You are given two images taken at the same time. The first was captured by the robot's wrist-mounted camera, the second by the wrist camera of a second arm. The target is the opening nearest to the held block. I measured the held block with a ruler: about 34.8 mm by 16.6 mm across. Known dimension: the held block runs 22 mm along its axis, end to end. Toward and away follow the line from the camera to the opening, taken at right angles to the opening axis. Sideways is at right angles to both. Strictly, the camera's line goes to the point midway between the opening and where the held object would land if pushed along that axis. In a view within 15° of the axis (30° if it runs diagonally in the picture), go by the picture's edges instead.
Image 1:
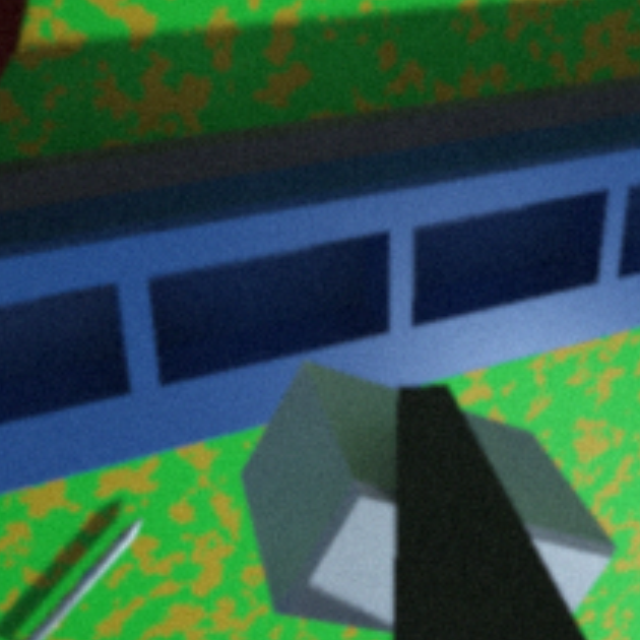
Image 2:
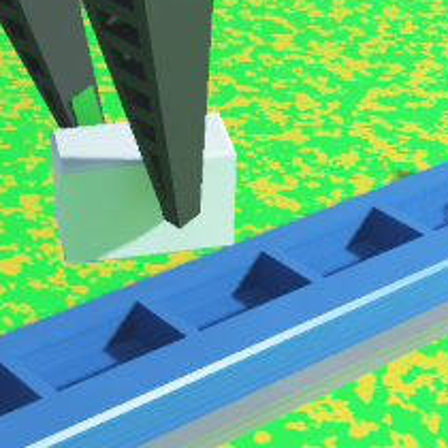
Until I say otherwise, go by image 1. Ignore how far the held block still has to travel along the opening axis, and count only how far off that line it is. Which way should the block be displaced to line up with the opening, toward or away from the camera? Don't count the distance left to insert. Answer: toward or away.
toward
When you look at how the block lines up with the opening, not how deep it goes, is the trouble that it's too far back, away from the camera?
Yes
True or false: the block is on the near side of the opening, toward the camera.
False
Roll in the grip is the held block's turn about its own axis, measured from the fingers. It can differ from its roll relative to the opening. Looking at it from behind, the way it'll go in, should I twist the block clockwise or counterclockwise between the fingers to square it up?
counterclockwise
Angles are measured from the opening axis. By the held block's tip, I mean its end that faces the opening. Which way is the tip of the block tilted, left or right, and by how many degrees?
Right, 5 degrees
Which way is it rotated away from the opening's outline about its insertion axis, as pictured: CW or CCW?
CW
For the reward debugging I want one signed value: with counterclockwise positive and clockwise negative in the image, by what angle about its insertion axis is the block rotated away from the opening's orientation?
-30°
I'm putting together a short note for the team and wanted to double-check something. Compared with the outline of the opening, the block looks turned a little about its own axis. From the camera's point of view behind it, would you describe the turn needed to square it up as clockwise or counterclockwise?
Counterclockwise
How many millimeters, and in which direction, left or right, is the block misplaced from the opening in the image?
3 mm, right
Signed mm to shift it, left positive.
3 mm
